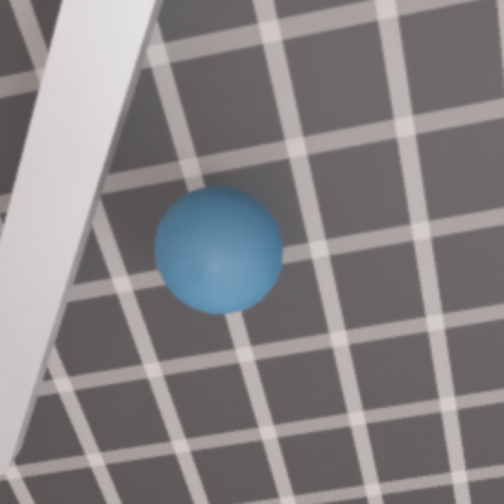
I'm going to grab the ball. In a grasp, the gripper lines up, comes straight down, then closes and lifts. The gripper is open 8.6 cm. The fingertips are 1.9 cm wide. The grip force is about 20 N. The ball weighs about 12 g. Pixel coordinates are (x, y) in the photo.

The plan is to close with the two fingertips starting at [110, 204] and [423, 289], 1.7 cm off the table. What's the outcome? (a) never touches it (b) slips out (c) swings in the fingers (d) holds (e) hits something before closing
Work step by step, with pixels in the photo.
Way in: clear.
The fingers overlap it by 1.7 cm from their tips.
Width at the pads: 3.3 cm
Once gripped, the pads press on it head-on.
Weight: about 12 g
Center of mass: [219, 250], 0.4 cm horizontally from the middle of where it's gripped
The pads can hold that.
Answer: d
